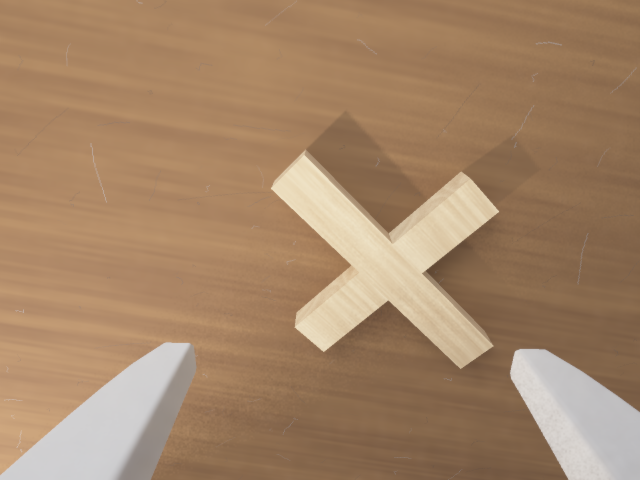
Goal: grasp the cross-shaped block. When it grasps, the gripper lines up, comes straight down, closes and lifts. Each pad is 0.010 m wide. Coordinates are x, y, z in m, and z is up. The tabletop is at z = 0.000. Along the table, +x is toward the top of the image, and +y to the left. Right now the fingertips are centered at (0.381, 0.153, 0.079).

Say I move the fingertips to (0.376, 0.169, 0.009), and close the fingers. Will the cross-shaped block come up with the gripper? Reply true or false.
false
